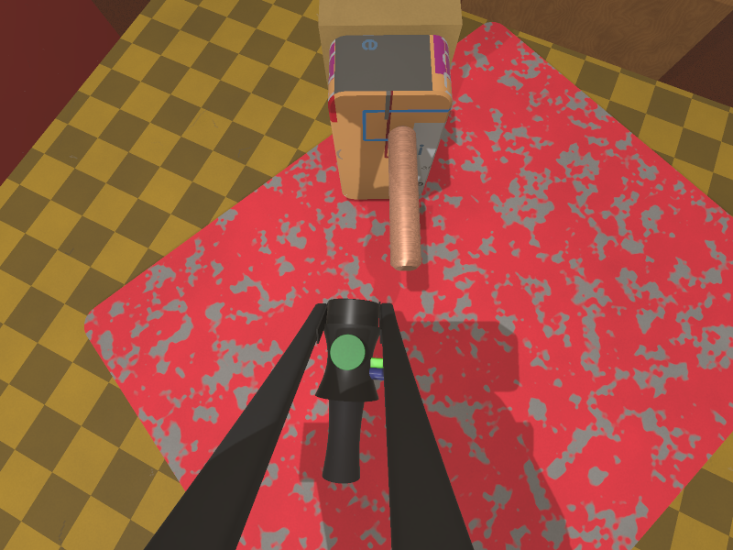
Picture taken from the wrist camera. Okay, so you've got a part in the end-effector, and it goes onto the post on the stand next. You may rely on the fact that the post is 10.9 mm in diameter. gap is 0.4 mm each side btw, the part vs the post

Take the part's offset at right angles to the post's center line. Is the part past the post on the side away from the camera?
Yes

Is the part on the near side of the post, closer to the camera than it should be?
No

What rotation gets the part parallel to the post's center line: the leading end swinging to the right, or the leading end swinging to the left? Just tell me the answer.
Left

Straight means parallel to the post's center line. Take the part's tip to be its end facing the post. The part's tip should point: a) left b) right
a

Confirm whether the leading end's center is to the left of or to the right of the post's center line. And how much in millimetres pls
Left, 20 mm
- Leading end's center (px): (354, 302)
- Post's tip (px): (406, 268)
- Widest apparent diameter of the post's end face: 22 px
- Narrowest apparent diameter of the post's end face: 5 px
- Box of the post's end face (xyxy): [395, 265, 416, 271]
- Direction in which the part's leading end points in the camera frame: [0.07, -0.97, 0.23]
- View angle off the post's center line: 76°
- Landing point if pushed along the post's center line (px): (354, 279)
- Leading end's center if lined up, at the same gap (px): (406, 294)
